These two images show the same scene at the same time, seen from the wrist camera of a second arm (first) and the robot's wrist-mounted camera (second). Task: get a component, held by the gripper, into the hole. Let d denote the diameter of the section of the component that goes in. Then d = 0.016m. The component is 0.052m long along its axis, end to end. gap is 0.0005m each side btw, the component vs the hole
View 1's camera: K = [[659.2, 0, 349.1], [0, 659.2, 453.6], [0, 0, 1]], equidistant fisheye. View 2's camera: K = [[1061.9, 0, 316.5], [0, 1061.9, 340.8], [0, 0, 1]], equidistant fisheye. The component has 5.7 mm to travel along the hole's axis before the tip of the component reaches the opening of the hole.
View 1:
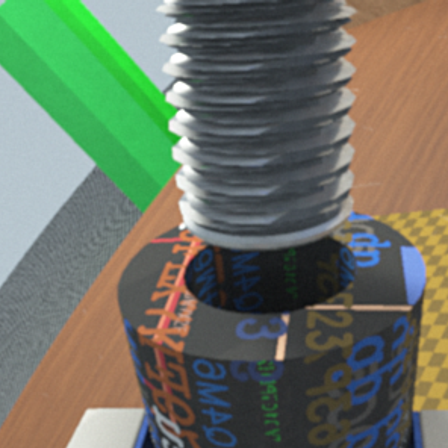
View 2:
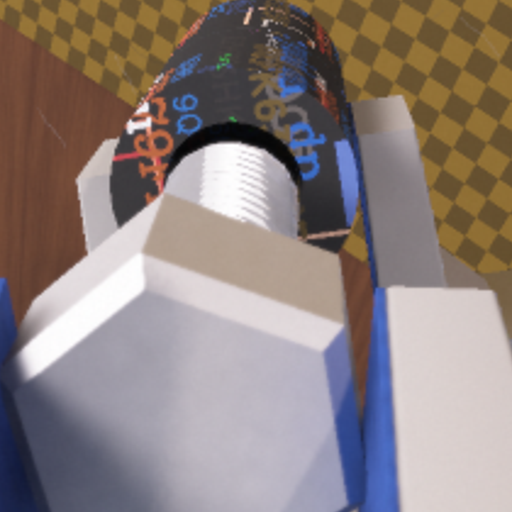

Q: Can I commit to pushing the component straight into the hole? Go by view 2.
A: Yes. It's lined up and straight, so guide it straight in.
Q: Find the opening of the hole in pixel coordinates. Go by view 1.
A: (270, 266)
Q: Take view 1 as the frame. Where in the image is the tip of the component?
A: (267, 213)
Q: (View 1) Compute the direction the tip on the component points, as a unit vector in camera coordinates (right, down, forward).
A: [-0.01, 0.69, 0.72]
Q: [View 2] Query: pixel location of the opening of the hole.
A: (233, 190)
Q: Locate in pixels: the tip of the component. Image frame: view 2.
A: (230, 205)
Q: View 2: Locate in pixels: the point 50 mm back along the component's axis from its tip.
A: (185, 433)
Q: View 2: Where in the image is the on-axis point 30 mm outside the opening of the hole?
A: (212, 290)
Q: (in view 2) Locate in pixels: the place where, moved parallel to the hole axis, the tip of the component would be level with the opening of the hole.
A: (233, 190)
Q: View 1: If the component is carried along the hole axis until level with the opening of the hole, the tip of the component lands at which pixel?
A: (271, 266)
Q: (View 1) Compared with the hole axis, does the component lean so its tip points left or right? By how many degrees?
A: 0.0°
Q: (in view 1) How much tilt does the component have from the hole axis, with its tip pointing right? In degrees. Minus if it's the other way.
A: 0.0
